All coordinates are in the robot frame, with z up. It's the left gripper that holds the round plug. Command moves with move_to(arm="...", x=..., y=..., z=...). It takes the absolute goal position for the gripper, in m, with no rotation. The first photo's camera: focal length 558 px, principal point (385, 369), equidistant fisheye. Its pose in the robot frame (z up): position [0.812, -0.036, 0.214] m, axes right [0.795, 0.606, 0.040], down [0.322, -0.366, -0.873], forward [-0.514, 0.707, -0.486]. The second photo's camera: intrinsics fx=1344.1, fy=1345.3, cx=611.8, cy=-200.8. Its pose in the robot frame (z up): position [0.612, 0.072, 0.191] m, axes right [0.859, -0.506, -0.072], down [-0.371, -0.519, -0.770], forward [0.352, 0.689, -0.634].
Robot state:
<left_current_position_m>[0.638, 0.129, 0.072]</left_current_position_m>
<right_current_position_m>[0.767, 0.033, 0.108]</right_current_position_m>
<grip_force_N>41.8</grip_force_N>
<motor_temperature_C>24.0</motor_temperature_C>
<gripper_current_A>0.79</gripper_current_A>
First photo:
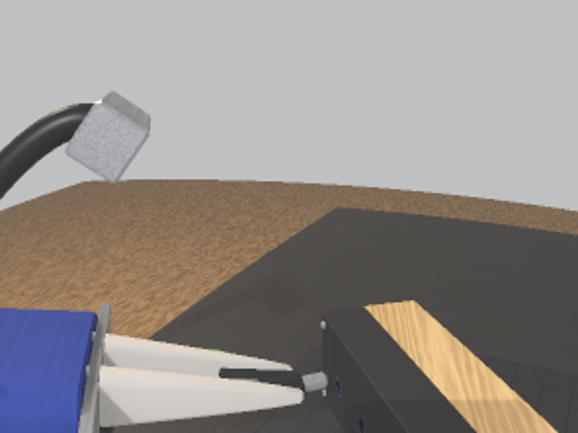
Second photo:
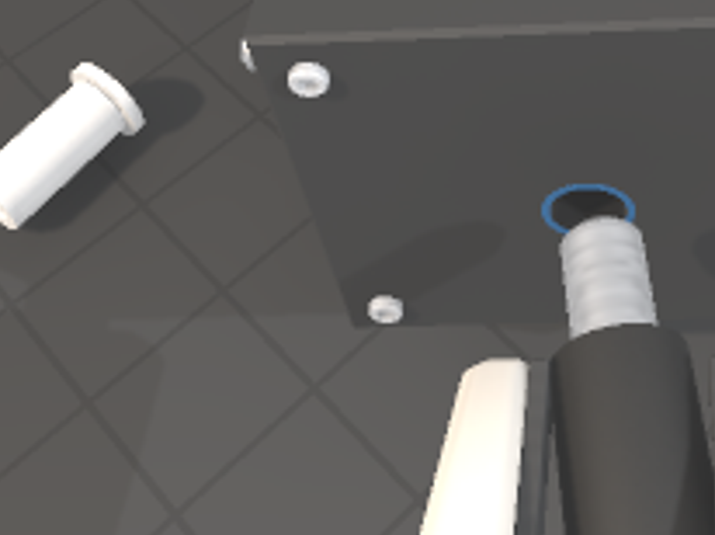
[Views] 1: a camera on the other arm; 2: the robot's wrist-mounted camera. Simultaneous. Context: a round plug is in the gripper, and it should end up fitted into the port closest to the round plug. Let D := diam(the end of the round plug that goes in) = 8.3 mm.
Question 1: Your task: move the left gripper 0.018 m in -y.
move_to(arm="left", x=0.638, y=0.111, z=0.072)

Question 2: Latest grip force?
41.8 N
